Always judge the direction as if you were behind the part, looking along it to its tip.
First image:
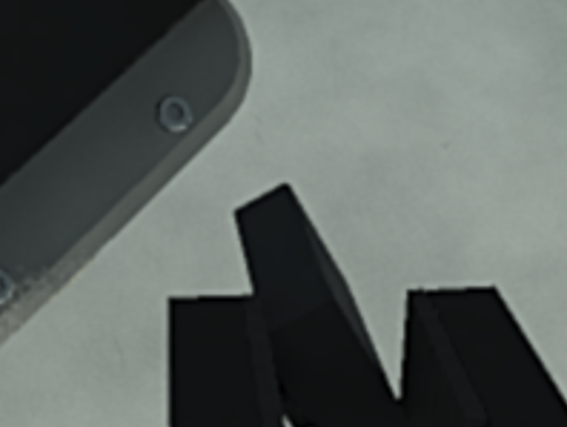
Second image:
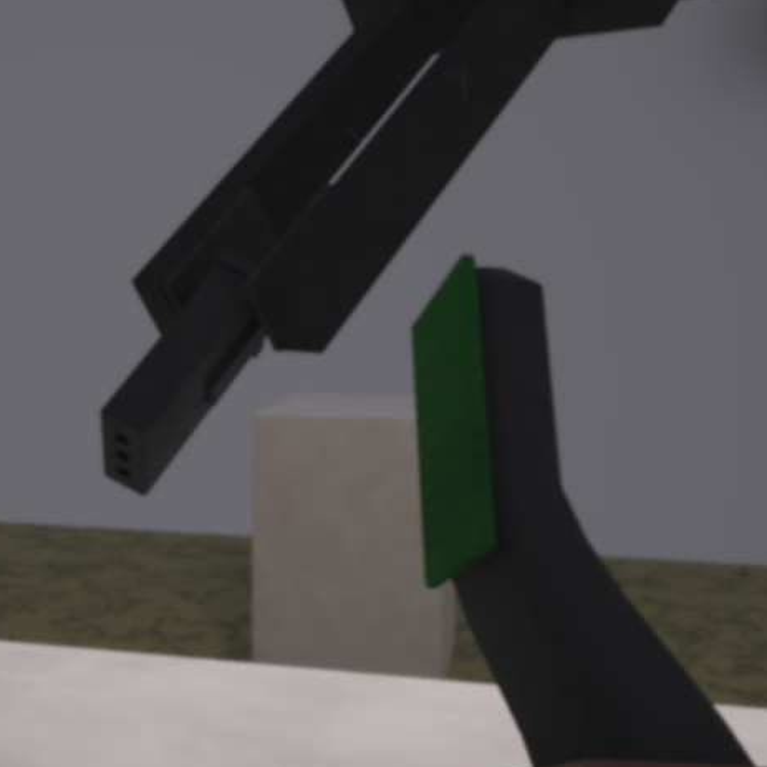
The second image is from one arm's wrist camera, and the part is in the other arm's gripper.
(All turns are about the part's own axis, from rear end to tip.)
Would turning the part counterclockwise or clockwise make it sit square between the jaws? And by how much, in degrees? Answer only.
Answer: Clockwise, 30°

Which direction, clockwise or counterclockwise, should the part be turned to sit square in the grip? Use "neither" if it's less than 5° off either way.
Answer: Clockwise
